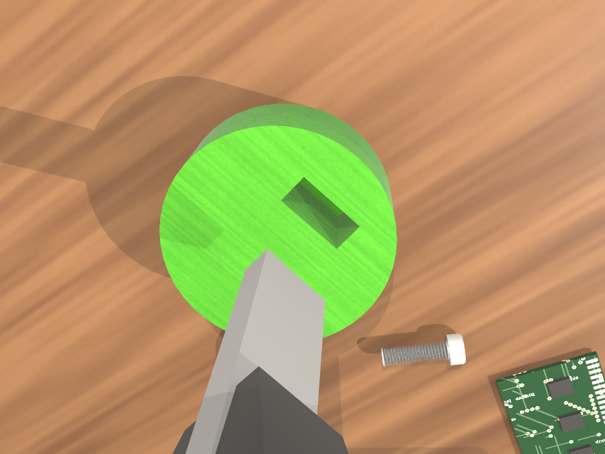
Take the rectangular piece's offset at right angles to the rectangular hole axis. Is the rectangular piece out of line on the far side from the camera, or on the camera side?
On the far side from the camera, 8.9 mm.

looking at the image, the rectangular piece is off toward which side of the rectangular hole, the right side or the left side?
the left side

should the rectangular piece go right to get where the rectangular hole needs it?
yes

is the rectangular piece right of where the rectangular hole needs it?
no

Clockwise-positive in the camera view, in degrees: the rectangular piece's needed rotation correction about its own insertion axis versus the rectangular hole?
-1.9°

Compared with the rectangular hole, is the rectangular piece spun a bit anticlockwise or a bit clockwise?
clockwise
